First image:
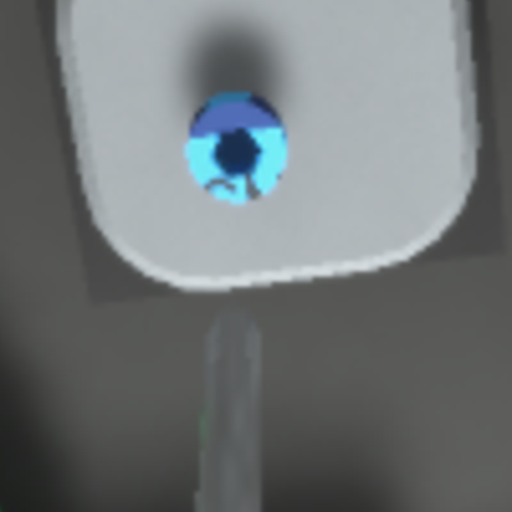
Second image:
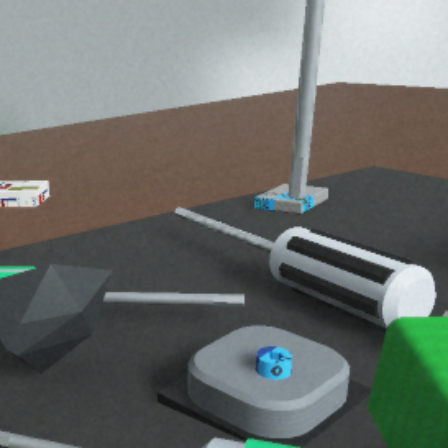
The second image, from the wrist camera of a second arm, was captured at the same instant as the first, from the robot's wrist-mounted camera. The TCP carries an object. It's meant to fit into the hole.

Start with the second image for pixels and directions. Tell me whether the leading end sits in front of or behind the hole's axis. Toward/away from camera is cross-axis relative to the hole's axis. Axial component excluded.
in front
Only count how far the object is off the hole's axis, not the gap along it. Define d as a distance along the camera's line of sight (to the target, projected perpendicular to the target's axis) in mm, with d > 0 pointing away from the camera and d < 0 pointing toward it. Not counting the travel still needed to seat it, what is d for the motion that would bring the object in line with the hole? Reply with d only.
2
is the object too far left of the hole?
no
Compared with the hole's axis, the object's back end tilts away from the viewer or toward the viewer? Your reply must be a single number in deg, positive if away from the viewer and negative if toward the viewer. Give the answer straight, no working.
-1
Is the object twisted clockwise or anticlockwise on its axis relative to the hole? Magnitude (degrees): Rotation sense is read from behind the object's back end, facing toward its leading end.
Hard to tell from this view: probably between 12° clockwise and 17° anticlockwise. I'd look again from closer, or from another side.
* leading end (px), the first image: [234, 331]
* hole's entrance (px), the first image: [236, 152]
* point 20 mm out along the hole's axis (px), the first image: [234, 209]
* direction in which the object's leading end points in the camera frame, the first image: [-0.02, -0.50, 0.87]
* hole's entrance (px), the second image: [274, 354]
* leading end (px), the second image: [296, 197]
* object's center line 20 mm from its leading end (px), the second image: [304, 111]
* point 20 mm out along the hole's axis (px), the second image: [279, 284]
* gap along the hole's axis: 43 mm
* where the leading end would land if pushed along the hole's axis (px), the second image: [283, 358]
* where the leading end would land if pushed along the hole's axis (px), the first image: [240, 184]
